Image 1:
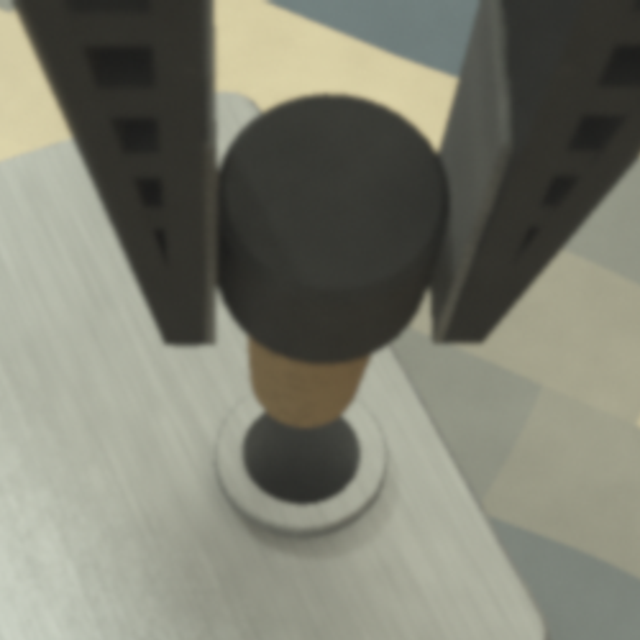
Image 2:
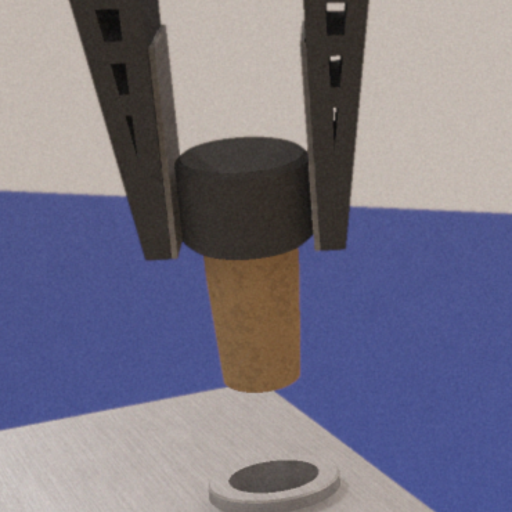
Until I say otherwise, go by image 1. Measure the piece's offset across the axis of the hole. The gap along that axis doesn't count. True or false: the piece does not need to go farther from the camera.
False

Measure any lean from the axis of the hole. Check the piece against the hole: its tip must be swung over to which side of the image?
Right

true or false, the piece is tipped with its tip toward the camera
false
